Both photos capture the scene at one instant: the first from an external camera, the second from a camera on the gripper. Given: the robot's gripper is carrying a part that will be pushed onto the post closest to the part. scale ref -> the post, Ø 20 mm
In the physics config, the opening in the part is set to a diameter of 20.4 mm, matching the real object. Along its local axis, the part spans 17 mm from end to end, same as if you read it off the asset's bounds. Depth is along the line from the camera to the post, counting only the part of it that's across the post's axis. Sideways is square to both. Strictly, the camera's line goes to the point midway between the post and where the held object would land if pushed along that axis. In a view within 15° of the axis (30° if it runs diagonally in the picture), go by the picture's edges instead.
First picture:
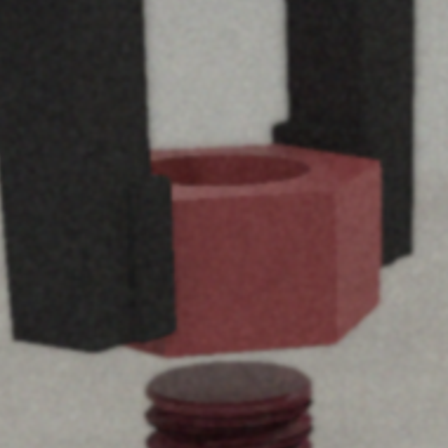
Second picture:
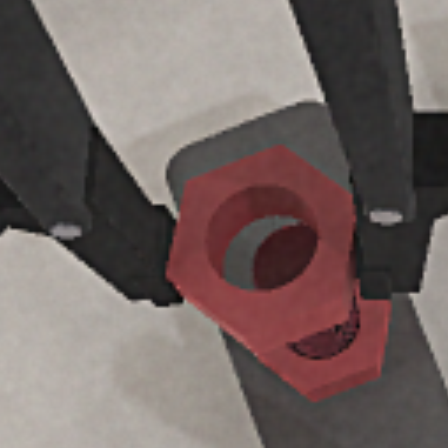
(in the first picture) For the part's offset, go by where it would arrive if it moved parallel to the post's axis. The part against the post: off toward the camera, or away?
toward the camera

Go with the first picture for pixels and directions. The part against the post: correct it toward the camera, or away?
away

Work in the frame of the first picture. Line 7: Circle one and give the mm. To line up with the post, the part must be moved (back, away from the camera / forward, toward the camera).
Back, away from the camera, 4.0 mm
